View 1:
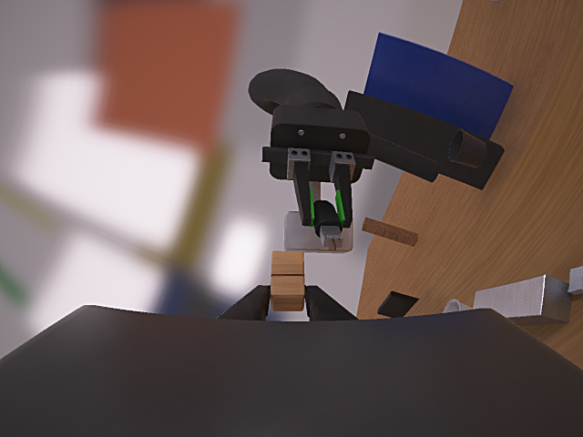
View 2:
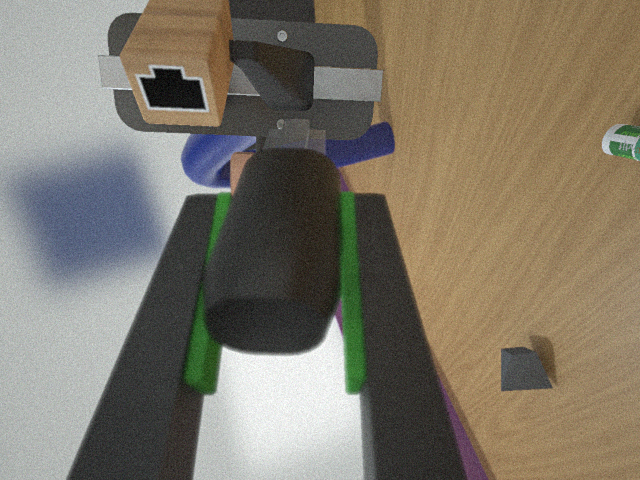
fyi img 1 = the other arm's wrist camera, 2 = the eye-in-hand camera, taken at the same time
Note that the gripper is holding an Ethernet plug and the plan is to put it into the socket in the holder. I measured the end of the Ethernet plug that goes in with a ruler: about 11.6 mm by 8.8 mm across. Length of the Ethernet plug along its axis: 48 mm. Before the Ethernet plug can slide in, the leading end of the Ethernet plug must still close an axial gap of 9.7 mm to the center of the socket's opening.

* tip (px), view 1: (333, 243)
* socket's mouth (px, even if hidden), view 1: (287, 260)
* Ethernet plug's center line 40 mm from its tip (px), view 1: (323, 211)
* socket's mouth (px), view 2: (174, 93)
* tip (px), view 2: (298, 143)
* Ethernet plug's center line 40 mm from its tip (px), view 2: (274, 281)
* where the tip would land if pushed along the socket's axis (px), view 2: (299, 114)
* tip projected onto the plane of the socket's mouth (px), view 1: (334, 255)
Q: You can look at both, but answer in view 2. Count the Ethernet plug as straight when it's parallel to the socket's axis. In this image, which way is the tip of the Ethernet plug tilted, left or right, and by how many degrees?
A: Right, 7 degrees
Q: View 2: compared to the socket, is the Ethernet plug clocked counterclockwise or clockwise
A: counterclockwise
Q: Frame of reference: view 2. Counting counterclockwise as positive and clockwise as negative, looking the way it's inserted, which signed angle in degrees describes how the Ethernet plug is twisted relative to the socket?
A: 3°
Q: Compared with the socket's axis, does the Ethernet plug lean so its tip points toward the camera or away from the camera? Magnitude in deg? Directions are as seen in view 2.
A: away, 13 deg
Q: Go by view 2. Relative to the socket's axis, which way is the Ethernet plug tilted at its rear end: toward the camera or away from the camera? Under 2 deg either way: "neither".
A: toward
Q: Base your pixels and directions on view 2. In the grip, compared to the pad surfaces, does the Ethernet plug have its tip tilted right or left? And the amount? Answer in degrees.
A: right, 2 deg
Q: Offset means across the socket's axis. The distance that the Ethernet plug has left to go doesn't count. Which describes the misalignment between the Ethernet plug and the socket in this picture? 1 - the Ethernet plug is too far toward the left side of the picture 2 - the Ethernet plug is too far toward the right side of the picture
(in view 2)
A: 2
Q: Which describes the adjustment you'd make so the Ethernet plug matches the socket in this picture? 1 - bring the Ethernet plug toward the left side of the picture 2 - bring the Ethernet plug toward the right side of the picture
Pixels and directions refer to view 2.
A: 1
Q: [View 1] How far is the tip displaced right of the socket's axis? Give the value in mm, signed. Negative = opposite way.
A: 27.2
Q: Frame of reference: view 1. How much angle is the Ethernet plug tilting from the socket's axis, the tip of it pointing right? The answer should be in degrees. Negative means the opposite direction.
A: 5
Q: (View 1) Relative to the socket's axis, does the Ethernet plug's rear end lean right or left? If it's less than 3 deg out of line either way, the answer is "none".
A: left
